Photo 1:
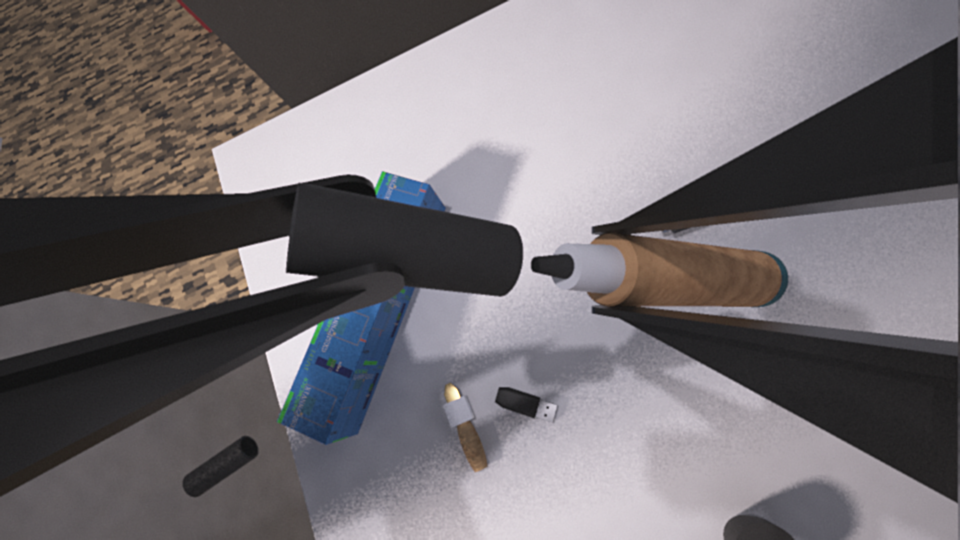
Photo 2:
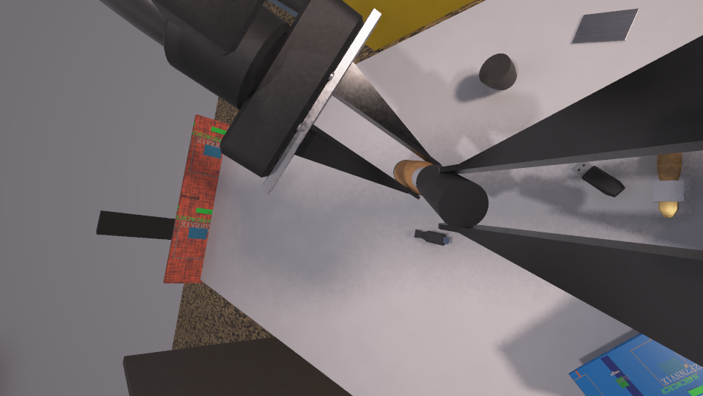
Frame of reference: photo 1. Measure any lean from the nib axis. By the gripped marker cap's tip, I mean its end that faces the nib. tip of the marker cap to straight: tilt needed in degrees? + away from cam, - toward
+4°
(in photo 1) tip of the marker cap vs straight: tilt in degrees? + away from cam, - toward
-4°
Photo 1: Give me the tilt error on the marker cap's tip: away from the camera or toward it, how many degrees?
Toward the camera, 4°
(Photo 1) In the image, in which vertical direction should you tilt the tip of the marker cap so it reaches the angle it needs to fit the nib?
Up
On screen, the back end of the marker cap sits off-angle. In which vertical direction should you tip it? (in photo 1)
Down
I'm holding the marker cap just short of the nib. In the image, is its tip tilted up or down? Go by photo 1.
Down
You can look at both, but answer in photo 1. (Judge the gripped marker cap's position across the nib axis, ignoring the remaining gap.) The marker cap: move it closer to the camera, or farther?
Farther
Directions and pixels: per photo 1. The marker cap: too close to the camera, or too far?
Too close
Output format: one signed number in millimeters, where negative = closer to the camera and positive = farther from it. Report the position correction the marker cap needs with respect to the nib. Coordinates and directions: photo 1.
2
